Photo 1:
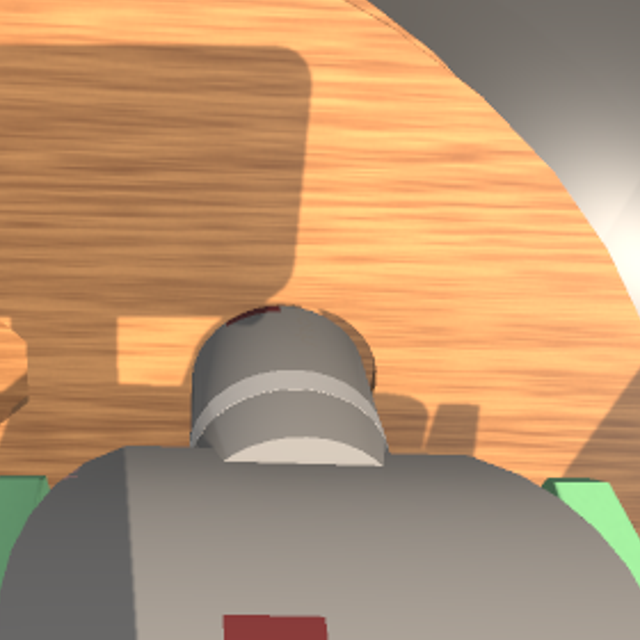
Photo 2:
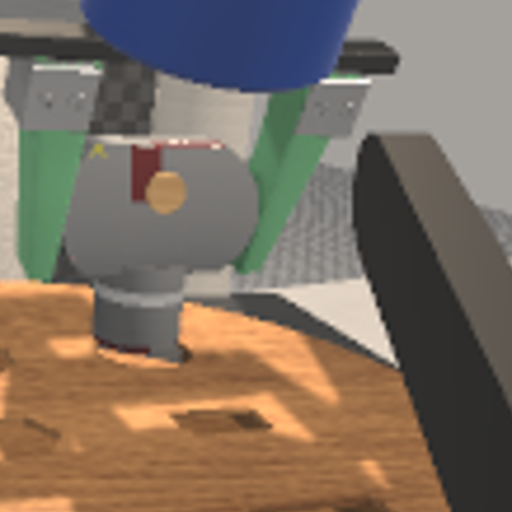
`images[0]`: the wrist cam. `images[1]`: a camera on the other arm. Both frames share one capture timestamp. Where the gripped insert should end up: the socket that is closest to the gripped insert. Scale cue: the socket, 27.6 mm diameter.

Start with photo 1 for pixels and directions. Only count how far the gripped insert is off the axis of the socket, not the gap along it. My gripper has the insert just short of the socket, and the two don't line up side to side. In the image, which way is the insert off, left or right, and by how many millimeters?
Left, 1 mm

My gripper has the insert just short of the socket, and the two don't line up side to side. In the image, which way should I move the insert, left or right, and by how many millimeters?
Right, 1 mm

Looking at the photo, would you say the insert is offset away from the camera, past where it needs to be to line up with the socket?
No
